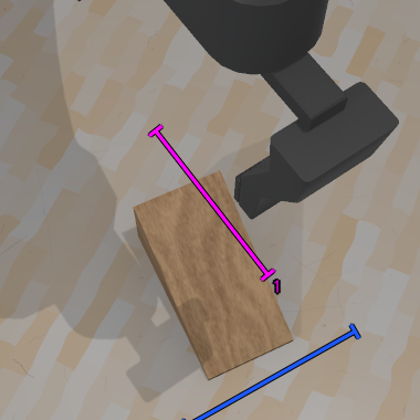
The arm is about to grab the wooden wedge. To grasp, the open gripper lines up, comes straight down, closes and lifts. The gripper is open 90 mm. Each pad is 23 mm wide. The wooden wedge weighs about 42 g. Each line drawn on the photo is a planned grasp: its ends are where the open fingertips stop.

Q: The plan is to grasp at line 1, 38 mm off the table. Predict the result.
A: The fingers miss it, and close on air.
